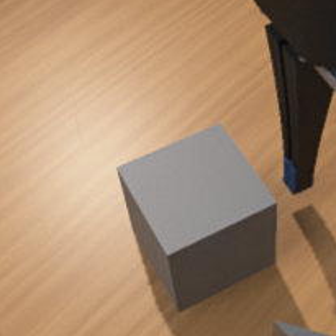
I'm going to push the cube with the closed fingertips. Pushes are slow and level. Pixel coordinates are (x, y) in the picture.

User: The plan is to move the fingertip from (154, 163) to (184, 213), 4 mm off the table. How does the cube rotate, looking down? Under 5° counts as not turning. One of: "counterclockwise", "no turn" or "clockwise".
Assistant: no turn
